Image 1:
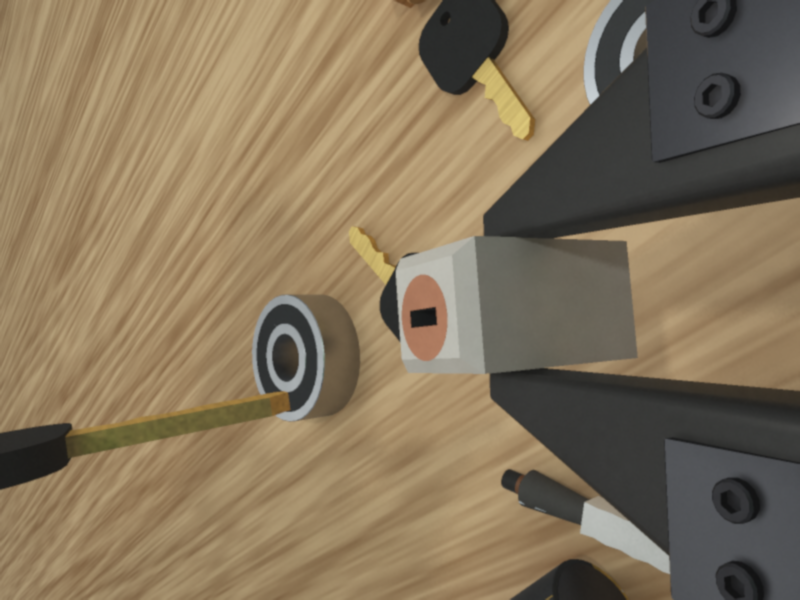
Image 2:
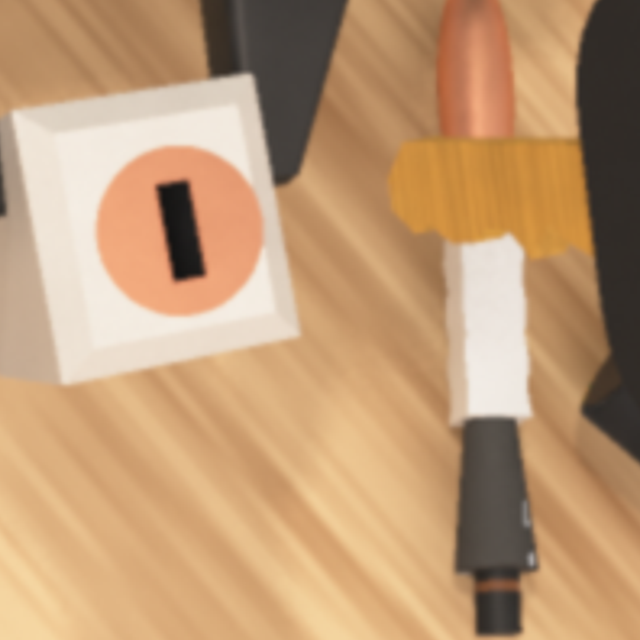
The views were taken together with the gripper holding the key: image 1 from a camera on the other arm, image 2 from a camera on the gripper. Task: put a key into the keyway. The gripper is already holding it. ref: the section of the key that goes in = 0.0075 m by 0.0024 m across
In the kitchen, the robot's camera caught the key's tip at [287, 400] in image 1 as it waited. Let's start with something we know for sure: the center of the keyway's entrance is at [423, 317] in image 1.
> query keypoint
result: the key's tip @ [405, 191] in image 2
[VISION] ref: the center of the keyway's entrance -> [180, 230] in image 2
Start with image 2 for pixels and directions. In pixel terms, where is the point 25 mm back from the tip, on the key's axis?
[599, 204]
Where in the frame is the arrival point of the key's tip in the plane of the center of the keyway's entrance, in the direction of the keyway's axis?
[306, 209]
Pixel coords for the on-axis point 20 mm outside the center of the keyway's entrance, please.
[252, 217]
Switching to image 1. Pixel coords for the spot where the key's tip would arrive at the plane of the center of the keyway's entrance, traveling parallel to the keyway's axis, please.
[427, 385]
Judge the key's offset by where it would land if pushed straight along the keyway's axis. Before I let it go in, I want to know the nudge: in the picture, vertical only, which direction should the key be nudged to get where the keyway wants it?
Up
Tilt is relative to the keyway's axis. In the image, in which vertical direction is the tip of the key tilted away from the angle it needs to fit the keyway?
Up
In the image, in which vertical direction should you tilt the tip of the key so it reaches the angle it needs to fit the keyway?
Down
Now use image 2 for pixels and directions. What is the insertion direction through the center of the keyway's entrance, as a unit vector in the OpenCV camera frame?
[-0.37, 0.05, 0.93]
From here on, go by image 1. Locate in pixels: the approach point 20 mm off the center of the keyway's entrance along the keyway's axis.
[301, 323]
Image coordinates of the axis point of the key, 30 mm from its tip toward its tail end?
[36, 450]
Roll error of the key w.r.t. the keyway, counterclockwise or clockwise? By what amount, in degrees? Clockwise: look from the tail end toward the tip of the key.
0°
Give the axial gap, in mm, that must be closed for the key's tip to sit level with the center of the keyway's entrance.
23 mm
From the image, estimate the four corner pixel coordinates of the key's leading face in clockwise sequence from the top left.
[284, 391], [287, 392], [290, 410], [286, 408]
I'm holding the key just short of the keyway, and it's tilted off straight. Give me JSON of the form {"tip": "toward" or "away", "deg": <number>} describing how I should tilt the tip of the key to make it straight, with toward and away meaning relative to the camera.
{"tip": "away", "deg": 6}
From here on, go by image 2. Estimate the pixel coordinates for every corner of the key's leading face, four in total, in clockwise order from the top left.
[387, 178], [418, 173], [423, 204], [392, 210]
